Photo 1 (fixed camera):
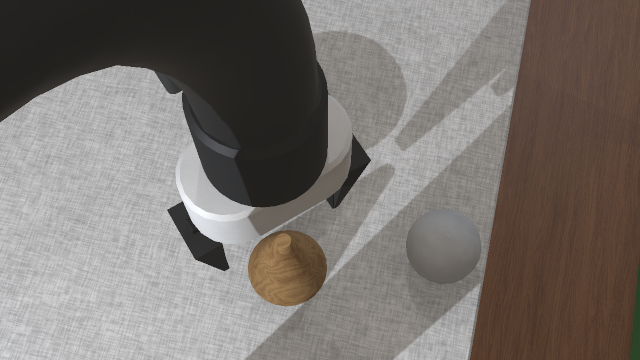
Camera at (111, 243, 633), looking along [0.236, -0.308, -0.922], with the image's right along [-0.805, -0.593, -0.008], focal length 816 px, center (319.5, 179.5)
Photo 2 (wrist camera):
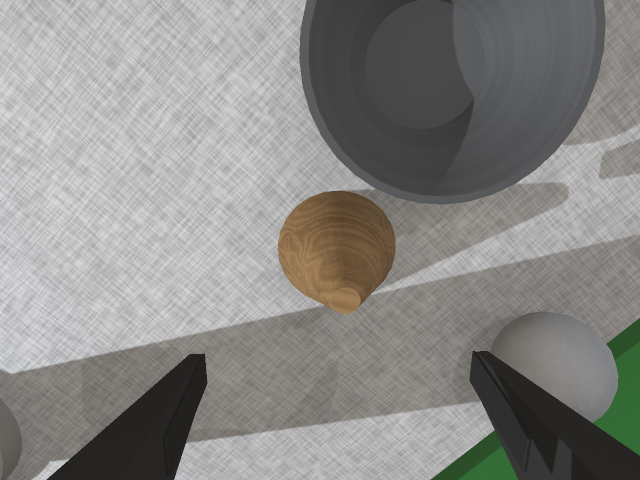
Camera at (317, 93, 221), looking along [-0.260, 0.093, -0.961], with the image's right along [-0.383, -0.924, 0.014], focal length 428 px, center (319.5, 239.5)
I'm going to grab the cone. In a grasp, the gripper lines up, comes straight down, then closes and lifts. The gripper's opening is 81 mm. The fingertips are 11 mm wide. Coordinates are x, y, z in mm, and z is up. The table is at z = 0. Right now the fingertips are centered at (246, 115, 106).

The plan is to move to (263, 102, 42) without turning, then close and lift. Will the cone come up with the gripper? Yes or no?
No

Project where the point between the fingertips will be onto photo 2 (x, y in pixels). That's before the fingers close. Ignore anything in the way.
(343, 243)

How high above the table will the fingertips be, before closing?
42 mm

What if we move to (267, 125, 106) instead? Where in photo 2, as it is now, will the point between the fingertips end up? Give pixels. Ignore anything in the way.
(280, 321)

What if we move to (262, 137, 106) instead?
(248, 350)
